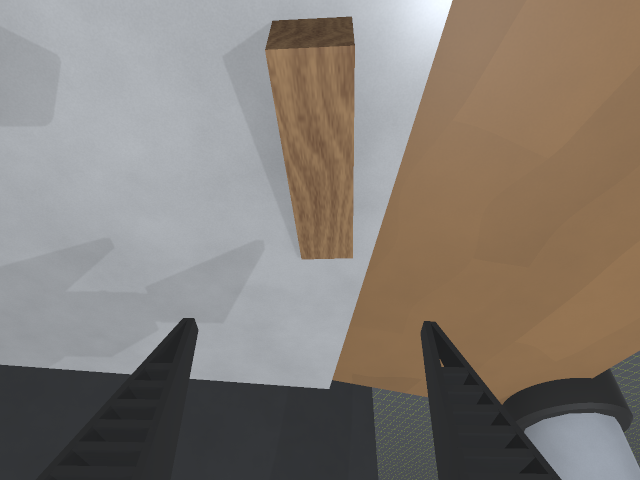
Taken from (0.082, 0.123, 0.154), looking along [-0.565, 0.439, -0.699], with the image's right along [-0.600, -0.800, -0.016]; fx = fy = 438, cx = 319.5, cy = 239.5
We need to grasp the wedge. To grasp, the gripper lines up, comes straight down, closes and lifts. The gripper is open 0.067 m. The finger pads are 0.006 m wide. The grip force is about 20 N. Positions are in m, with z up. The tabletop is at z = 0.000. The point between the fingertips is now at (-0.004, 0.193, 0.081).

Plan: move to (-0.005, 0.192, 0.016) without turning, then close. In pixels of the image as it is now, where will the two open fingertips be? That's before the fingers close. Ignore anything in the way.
(236, 186) and (403, 188)

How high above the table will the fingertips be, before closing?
0.016 m

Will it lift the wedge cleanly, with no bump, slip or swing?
No

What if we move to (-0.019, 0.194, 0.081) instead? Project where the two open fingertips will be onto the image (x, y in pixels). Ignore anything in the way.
(230, 346) and (441, 349)

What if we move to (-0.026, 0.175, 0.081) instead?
(292, 337) and (510, 340)

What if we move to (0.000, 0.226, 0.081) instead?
(120, 351) and (326, 354)

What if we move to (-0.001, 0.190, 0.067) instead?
(207, 276) and (420, 278)

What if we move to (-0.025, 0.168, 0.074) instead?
(308, 310) and (524, 312)

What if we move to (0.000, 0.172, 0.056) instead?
(252, 227) and (467, 229)

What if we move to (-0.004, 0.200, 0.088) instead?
(176, 349) and (405, 352)
